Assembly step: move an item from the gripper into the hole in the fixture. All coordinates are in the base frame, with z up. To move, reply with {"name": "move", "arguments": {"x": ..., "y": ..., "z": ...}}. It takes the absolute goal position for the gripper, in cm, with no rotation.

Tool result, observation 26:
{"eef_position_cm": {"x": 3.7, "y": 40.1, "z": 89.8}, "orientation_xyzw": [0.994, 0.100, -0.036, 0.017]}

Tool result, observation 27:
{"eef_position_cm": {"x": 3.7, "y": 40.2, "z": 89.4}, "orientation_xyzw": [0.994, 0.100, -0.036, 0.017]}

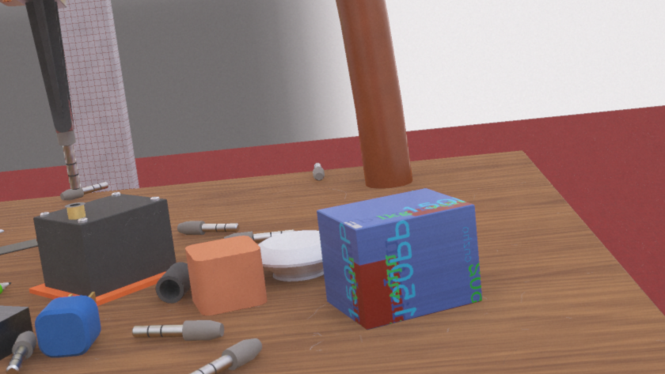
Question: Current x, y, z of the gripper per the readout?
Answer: {"x": 3.7, "y": 40.2, "z": 89.4}
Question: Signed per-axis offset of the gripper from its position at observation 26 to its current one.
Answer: {"x": 0.0, "y": 0.1, "z": -0.4}
